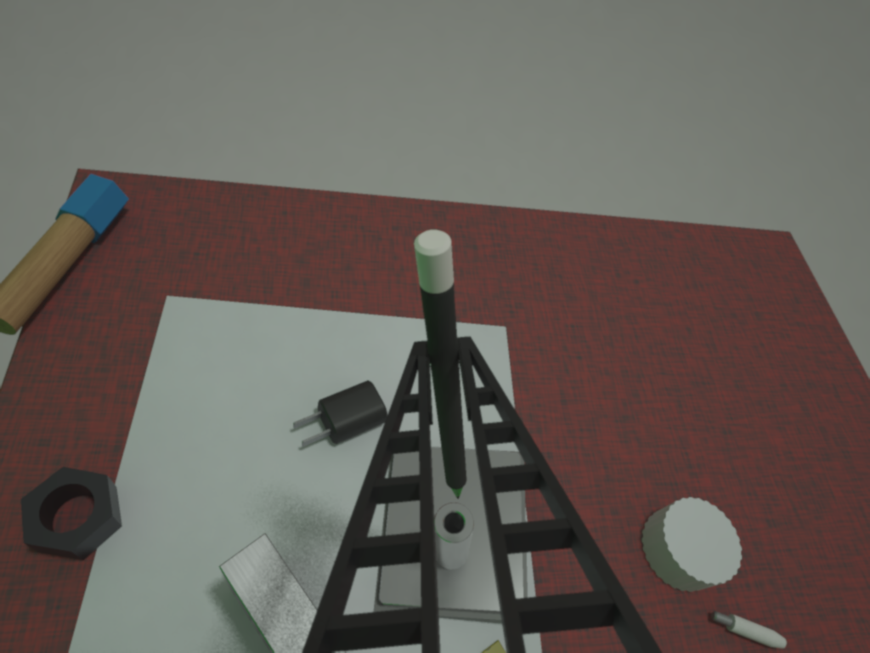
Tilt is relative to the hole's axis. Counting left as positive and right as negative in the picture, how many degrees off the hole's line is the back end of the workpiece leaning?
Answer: 5°
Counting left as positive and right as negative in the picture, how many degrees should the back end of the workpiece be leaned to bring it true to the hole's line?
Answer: -5°
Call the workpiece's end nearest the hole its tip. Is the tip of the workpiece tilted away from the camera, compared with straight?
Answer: No
